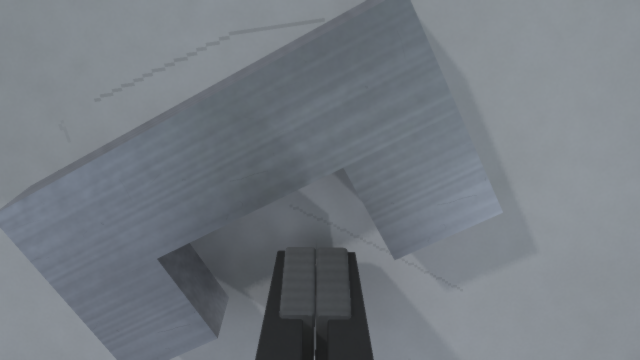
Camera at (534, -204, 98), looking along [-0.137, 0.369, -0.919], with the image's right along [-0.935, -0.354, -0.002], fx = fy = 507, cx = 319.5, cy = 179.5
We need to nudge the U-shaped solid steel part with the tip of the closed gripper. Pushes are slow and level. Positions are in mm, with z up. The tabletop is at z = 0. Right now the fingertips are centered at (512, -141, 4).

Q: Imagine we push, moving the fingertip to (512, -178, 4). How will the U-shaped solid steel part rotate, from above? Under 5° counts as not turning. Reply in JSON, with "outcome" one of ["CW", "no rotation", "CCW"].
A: {"outcome": "CCW"}
